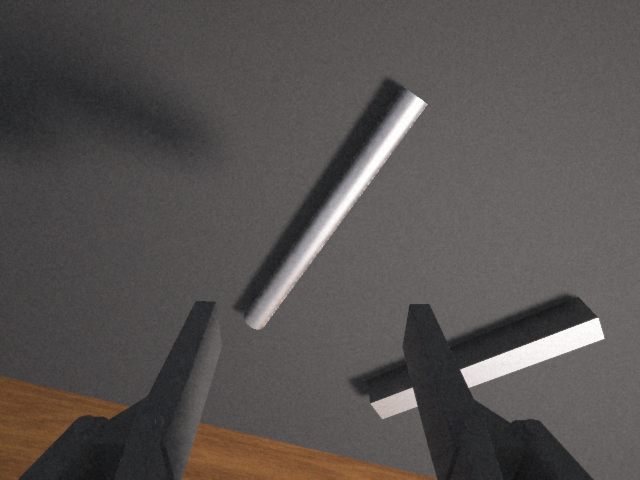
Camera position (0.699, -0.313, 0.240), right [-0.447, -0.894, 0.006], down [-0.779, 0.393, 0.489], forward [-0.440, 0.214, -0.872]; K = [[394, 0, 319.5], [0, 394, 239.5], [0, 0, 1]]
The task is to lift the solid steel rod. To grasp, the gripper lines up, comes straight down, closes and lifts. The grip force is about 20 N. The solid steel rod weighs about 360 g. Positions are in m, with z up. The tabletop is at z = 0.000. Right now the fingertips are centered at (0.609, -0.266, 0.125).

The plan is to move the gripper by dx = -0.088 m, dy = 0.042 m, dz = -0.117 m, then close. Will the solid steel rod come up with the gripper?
No.

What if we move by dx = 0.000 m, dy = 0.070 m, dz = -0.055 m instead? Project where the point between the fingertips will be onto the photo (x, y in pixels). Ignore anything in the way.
(198, 301)

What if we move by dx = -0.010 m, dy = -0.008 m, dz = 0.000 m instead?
(344, 336)

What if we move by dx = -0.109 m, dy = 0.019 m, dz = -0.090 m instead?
(359, 353)

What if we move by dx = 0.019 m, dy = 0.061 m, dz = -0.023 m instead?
(171, 308)
